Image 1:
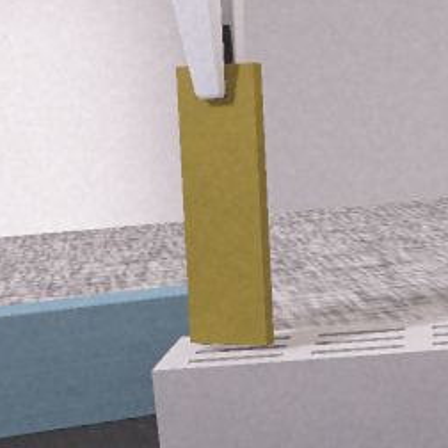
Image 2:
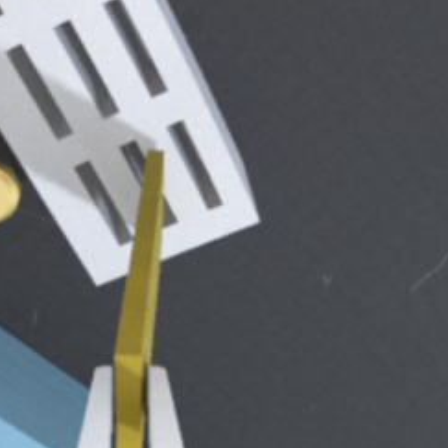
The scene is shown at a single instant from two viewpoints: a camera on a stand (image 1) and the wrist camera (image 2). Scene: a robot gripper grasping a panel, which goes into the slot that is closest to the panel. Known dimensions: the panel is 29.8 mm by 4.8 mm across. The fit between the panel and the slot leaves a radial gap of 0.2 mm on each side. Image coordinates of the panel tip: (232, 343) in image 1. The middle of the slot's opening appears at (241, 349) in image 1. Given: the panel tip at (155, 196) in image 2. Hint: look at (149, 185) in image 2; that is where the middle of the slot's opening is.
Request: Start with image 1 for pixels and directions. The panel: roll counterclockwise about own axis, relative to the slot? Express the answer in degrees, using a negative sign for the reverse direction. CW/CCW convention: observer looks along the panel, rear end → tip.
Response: -25.9
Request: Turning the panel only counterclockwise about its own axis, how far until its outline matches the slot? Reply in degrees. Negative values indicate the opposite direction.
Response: 25.9
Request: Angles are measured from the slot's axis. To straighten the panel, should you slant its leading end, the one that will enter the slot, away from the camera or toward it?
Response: away
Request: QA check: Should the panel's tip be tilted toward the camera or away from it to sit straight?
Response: The tip should be tilted 3.4° away from the camera.
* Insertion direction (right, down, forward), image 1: [0.06, 0.98, 0.19]
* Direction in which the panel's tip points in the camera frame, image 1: [0.02, 0.99, 0.12]
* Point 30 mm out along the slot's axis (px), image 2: (151, 237)
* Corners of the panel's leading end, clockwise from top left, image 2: (147, 149), (164, 150), (162, 240), (146, 239)
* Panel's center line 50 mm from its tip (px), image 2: (143, 292)
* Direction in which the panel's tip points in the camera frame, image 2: [0.08, -0.63, 0.77]
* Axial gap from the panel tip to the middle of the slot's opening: 0.22 cm
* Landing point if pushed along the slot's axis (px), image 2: (155, 192)
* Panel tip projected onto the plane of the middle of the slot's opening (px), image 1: (232, 350)
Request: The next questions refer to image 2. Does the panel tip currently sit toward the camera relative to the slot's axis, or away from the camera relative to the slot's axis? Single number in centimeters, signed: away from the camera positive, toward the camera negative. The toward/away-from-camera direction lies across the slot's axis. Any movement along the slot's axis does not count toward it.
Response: 0.24
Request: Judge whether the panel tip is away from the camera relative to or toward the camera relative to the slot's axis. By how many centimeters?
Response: Away, 0.24 cm
